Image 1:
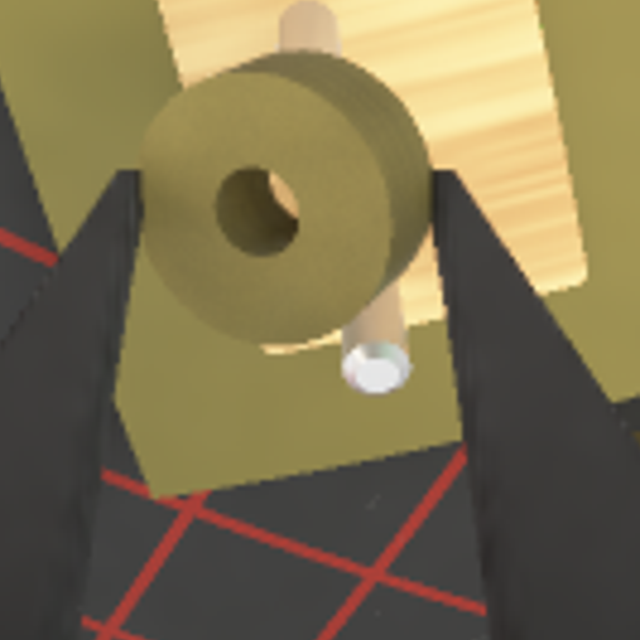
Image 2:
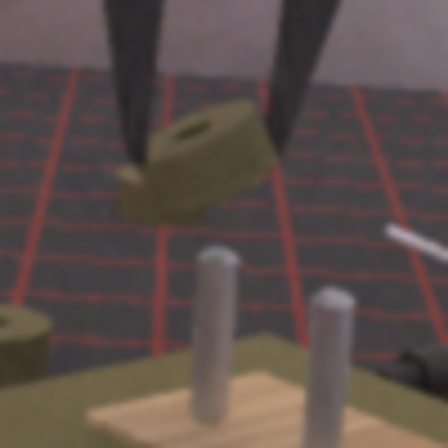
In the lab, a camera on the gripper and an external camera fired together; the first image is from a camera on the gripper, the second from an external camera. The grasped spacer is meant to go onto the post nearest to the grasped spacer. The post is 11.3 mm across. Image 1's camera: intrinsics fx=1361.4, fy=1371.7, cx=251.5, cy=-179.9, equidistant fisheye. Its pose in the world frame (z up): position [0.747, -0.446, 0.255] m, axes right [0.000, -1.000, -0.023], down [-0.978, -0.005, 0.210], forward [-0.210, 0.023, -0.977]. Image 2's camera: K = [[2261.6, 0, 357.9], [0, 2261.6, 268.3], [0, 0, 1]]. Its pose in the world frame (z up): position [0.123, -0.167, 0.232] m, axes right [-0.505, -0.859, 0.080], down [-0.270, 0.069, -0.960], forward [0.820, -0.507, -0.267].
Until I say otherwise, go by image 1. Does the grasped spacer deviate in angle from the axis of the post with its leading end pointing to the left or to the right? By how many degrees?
right, 24 degrees
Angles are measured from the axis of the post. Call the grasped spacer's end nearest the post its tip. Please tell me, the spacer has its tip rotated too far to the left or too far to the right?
Too far to the right.
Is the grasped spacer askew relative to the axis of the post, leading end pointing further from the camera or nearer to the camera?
further
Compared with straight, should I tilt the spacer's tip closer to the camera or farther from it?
Closer to the camera.
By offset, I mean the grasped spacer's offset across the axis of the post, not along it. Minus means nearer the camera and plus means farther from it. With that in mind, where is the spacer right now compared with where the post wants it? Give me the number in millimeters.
-2.5 mm
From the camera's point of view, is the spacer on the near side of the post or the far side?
The near side.
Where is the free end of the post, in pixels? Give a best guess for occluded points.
(313, 138)
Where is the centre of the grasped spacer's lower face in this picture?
(308, 180)
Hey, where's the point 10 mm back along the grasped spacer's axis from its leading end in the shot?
(278, 199)
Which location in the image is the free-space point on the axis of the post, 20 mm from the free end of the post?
(315, 200)
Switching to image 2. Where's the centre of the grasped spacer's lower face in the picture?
(216, 185)
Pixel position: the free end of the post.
(218, 252)
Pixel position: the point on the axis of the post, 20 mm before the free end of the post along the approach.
(223, 182)
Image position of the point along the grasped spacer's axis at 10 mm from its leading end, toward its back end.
(201, 152)
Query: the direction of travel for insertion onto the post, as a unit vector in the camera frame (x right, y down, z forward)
[-0.08, 0.96, 0.27]
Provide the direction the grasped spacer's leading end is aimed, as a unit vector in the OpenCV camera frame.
[0.38, 0.87, 0.31]
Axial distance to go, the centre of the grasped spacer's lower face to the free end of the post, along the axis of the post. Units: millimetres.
18.6 mm
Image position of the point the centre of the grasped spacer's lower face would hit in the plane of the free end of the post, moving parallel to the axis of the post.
(211, 250)
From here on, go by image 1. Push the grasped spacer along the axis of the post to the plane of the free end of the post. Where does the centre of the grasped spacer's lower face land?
(307, 123)
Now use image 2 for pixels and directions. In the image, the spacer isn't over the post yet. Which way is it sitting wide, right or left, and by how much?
Left, 2.0 mm
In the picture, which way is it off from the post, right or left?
left
